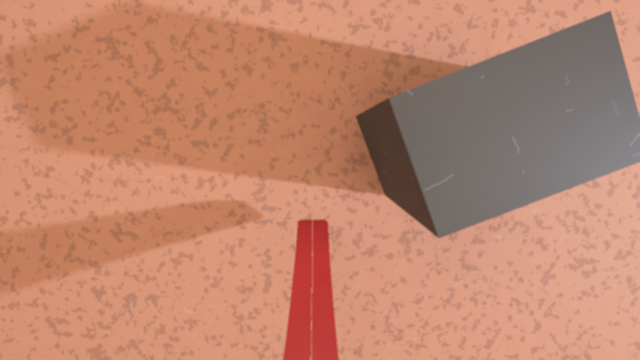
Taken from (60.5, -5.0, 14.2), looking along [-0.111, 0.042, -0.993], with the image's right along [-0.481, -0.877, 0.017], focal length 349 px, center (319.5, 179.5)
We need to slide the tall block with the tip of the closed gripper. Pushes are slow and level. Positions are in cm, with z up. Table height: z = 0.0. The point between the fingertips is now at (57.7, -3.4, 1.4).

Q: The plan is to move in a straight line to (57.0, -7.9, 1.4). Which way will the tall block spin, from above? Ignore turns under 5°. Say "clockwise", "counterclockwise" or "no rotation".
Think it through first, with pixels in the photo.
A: The push goes from (312, 225) to (426, 185).
In the photo, it goes mostly right.
The center of mass is at (462, 131). Projected to the push's height, it's at (442, 132).
The push's line passes below the center of mass.
Pushing right, below the center of mass, turns it counterclockwise.
Answer: counterclockwise

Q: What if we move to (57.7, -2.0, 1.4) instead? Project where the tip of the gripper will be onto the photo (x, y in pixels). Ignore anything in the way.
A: (280, 242)
